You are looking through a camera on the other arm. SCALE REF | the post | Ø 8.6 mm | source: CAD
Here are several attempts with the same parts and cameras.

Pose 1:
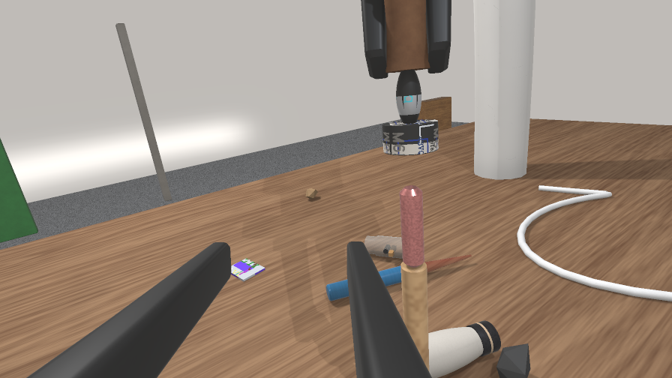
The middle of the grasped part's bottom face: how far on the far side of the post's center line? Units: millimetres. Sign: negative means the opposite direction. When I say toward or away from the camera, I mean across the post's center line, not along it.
7

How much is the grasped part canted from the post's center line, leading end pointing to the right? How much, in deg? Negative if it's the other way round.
0
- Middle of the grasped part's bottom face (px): (410, 150)
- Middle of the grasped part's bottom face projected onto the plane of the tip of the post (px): (411, 181)

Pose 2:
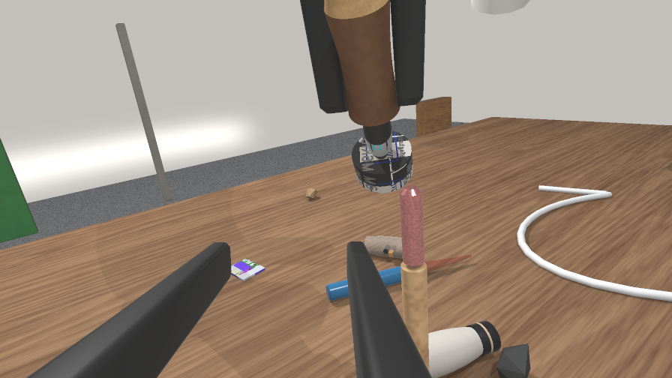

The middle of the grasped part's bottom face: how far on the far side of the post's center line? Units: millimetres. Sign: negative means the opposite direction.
-3

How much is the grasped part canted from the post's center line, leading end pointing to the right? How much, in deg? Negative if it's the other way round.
3
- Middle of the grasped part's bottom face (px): (384, 171)
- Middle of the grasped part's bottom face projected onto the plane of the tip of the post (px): (385, 191)

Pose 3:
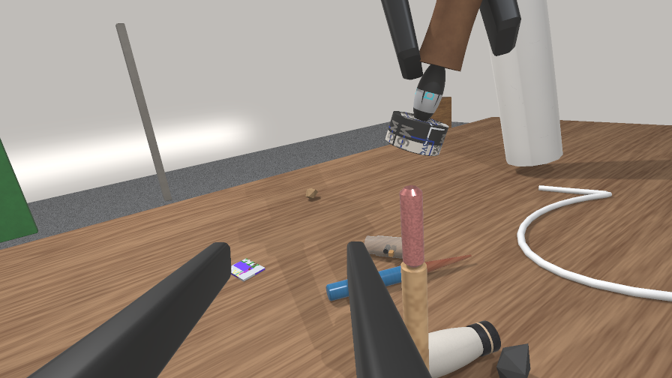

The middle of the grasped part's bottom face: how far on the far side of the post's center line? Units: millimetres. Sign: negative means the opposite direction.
4

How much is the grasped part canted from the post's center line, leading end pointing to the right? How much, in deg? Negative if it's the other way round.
-19
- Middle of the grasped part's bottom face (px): (411, 146)
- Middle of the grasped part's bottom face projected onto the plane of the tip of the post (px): (413, 183)

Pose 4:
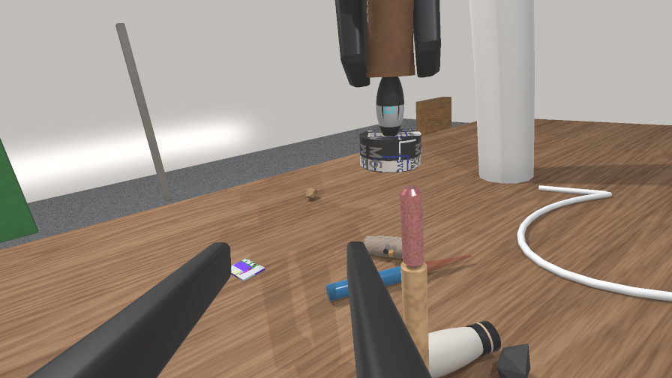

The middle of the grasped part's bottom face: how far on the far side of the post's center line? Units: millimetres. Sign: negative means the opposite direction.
-9

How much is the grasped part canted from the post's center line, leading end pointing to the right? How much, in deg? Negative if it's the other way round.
-3
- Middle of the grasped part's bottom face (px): (389, 164)
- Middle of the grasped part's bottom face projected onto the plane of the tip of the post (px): (391, 196)

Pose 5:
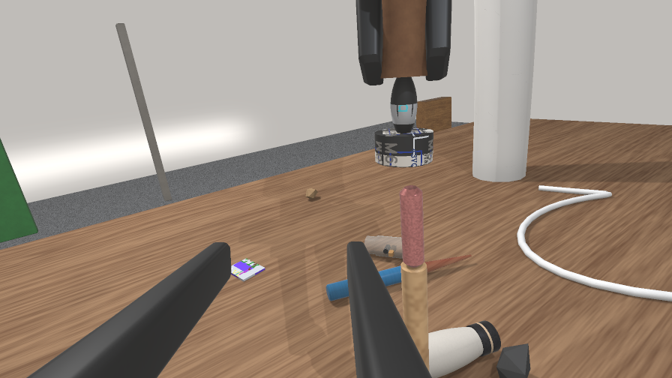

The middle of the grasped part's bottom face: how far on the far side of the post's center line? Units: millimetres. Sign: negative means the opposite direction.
-1

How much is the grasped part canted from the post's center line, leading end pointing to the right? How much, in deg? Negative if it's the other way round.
-3
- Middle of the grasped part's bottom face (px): (403, 160)
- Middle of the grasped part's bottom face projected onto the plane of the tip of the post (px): (404, 188)

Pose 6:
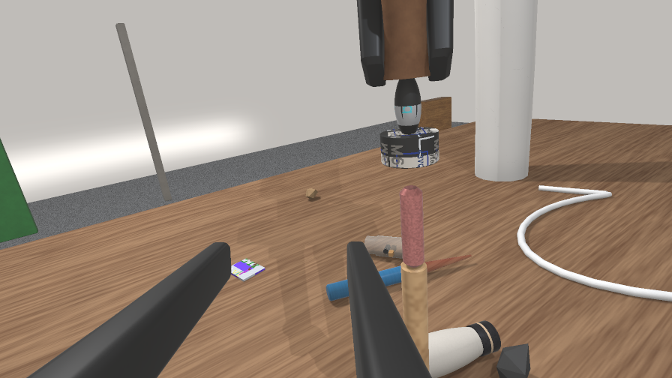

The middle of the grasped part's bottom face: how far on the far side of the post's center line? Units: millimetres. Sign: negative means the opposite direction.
0

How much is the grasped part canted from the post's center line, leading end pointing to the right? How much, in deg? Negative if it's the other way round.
0
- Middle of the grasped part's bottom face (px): (409, 160)
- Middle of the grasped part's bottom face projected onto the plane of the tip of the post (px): (410, 187)

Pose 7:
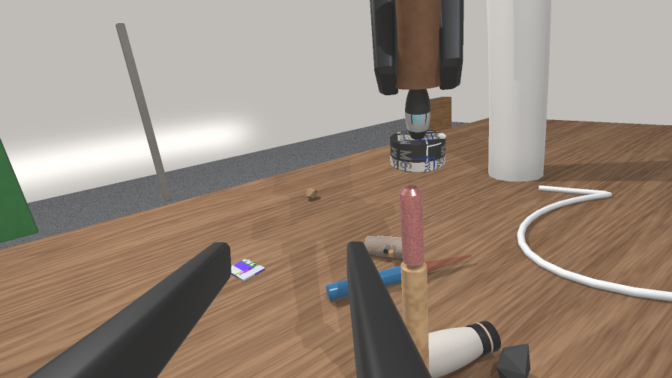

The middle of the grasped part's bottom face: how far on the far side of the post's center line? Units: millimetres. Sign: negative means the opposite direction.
8

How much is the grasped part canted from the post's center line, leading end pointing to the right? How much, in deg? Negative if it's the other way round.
-2
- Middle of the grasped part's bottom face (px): (417, 163)
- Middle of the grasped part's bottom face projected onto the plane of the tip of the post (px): (417, 180)

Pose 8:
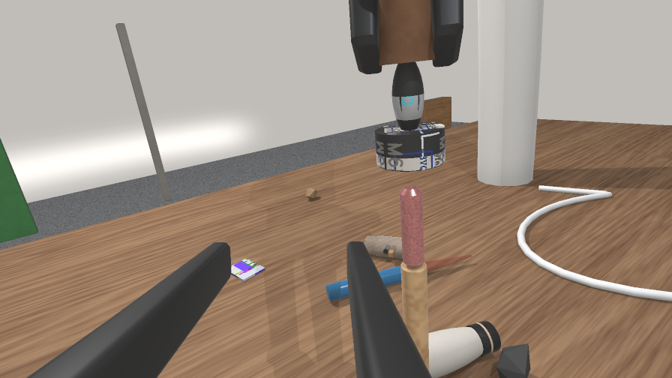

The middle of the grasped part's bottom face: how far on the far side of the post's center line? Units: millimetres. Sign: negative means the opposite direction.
-20

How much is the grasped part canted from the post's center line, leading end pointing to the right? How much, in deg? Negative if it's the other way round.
0
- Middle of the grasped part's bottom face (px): (410, 162)
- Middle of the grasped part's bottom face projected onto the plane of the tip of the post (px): (411, 207)
